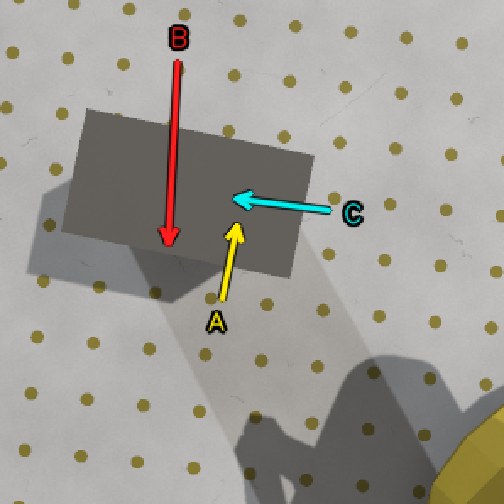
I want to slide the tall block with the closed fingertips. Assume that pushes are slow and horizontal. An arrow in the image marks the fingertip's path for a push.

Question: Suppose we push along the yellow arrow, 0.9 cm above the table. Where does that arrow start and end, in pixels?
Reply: From (222, 299) to (237, 225)

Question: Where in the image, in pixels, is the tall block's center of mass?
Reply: (191, 195)

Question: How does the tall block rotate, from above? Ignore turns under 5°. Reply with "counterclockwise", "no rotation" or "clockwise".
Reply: counterclockwise
